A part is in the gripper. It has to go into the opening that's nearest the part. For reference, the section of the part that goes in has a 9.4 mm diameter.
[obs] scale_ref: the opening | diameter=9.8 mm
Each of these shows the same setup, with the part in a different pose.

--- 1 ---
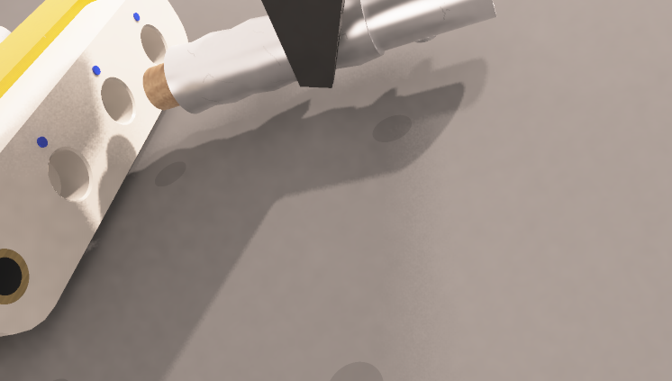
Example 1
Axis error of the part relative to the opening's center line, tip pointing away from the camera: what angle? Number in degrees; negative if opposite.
0
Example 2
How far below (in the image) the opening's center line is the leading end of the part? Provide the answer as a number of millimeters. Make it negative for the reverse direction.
0.0
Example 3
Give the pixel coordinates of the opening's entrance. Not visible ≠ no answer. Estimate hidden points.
(119, 100)
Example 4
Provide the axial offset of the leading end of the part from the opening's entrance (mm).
10.0 mm

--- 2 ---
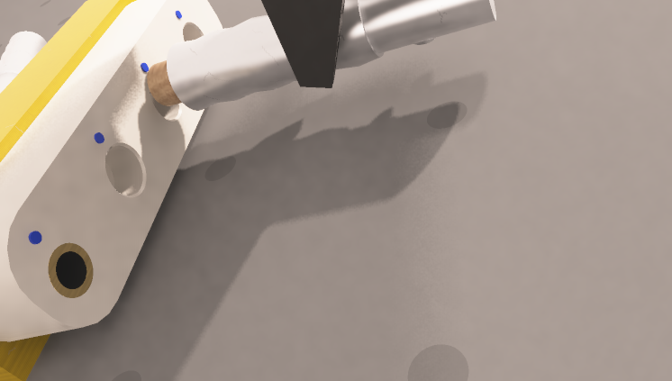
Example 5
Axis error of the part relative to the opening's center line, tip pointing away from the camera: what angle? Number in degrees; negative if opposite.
3
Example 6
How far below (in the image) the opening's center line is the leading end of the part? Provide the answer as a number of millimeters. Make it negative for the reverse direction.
-2.8
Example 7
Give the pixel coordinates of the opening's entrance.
(166, 97)
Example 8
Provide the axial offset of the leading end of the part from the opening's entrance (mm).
0.7 mm

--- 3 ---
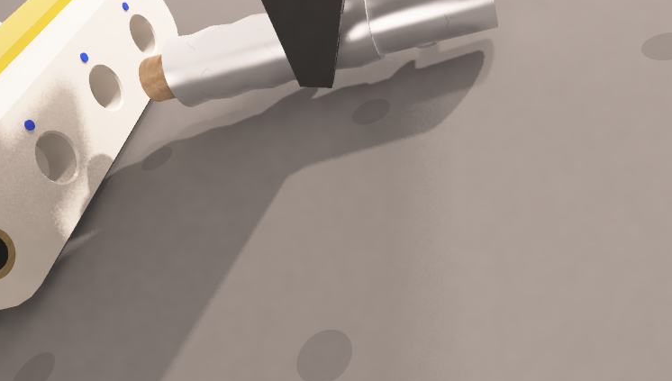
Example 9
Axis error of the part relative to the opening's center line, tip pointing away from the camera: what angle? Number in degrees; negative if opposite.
-1
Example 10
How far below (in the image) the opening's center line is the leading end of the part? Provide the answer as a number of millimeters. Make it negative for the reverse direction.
1.4
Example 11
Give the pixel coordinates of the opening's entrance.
(107, 87)
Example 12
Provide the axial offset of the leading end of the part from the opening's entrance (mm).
13.7 mm

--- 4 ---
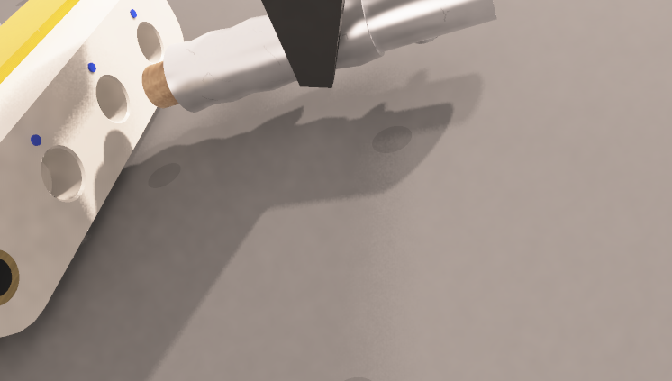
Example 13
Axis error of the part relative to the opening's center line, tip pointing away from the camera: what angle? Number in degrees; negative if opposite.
1
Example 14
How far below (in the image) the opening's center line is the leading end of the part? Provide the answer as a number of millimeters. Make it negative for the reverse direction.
-0.2
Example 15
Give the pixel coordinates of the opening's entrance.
(113, 99)
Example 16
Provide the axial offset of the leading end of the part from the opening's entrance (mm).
9.8 mm

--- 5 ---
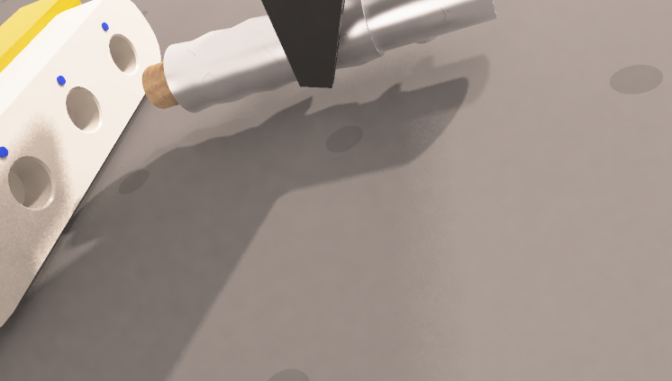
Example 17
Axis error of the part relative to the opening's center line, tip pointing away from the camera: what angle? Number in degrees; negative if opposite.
0
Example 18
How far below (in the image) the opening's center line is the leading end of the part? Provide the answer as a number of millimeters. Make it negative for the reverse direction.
0.0
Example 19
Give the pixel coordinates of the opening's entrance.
(85, 110)
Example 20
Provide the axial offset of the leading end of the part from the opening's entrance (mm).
19.2 mm
